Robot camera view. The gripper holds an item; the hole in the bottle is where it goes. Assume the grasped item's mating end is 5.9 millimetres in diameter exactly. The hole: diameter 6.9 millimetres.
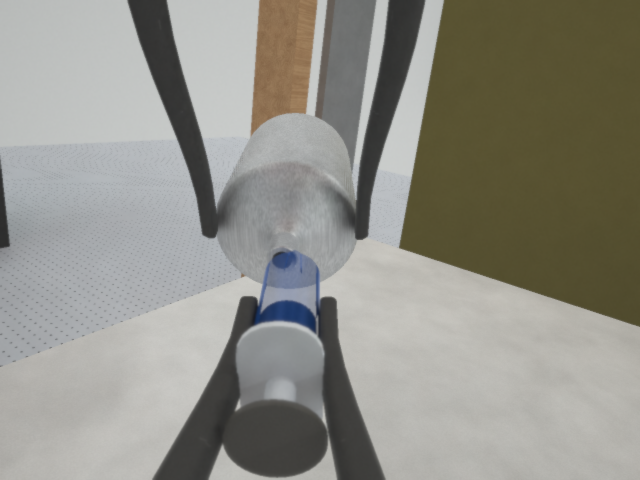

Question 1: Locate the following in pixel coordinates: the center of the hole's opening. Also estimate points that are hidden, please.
(281, 260)

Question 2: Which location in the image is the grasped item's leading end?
(294, 256)

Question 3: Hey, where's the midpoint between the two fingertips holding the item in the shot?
(289, 306)

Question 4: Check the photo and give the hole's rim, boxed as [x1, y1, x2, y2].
[272, 251, 291, 268]

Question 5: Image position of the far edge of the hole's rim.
(280, 268)

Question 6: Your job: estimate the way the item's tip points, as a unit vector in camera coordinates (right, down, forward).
[0.00, -0.46, 0.89]

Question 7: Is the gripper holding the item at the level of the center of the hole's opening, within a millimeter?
Yes

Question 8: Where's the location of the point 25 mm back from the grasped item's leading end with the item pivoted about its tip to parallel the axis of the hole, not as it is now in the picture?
(289, 297)

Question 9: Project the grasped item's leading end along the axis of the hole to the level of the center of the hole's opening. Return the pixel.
(294, 255)

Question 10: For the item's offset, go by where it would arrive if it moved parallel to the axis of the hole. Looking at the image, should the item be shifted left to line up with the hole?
Yes

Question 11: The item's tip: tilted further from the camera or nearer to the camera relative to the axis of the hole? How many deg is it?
0 degrees

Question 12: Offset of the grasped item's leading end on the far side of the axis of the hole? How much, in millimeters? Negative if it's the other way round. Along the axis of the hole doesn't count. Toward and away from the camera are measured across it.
-2
